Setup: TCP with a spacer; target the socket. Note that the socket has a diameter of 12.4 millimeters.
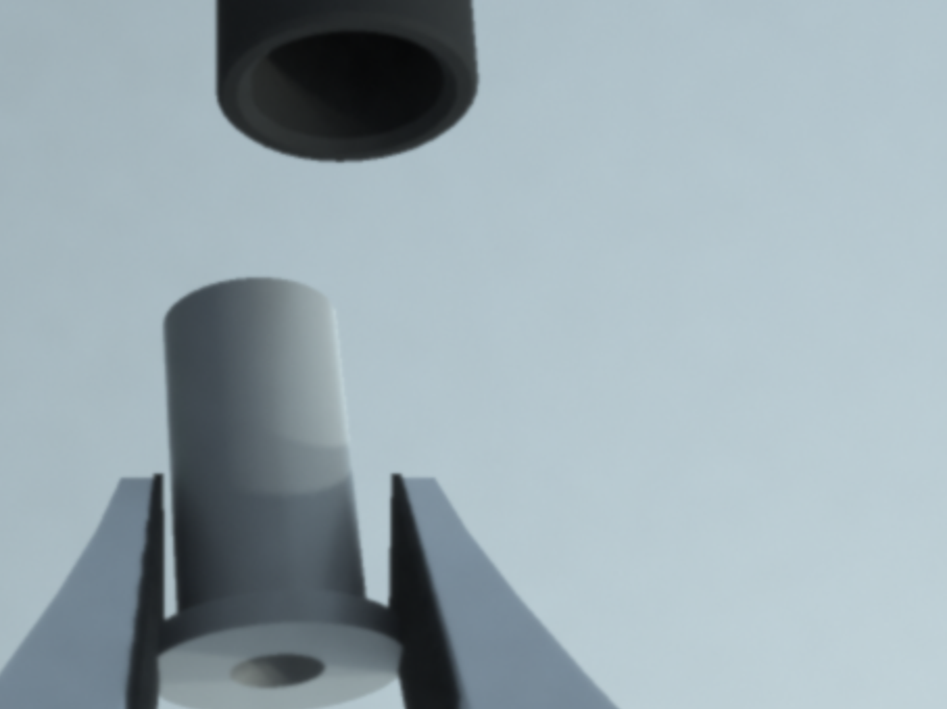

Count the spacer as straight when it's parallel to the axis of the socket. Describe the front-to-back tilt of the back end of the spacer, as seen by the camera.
Leaning toward the camera

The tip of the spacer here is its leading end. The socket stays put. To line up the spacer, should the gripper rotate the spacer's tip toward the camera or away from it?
Rotate the tip 3° toward the camera.

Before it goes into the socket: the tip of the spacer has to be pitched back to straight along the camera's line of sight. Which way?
Toward the lens

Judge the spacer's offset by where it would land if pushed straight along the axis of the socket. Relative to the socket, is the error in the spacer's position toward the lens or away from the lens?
Away from the lens

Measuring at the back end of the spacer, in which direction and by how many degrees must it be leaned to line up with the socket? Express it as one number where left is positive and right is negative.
+4°

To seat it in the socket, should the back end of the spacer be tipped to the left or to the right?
left

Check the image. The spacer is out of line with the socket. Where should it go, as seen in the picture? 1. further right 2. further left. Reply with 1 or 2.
1

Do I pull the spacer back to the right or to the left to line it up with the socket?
right

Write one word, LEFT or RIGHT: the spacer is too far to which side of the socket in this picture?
LEFT
